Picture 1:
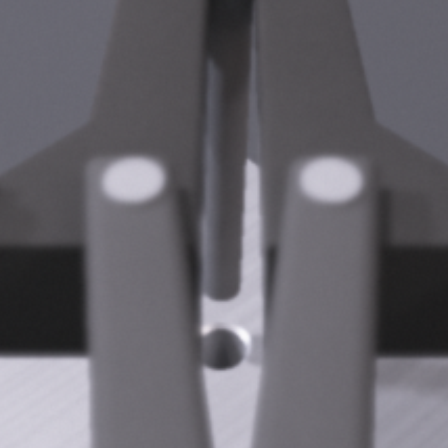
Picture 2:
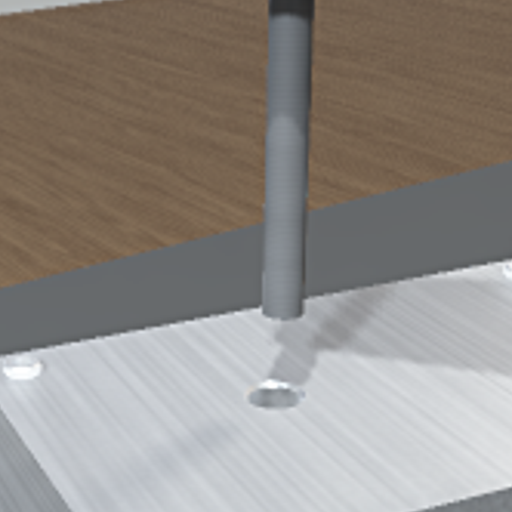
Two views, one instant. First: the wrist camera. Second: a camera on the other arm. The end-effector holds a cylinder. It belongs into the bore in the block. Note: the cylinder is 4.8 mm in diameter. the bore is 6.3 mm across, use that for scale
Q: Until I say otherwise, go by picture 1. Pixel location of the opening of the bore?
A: (221, 346)
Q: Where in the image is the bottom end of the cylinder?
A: (221, 286)
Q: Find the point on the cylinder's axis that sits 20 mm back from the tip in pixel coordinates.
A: (225, 155)
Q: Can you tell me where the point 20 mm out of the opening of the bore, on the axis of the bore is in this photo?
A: (220, 222)
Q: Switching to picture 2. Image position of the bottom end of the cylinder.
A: (282, 312)
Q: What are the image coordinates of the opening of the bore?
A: (274, 394)
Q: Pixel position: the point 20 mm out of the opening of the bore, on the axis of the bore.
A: (277, 237)
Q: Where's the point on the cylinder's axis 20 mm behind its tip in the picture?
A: (287, 144)
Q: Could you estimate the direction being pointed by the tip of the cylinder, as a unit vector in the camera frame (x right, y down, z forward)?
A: [0.02, 0.93, 0.36]
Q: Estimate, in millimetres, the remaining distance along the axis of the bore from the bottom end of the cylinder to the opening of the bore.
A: 10.8 mm
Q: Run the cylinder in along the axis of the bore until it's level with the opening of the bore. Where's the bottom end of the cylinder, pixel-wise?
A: (281, 395)
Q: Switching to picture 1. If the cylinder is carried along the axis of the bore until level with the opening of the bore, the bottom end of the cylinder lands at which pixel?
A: (221, 351)
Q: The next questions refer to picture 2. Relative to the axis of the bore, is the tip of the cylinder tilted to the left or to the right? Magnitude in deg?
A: 0.5° left
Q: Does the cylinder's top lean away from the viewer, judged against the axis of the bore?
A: yes
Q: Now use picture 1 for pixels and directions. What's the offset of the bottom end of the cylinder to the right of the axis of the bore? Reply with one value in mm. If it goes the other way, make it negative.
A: 0.0
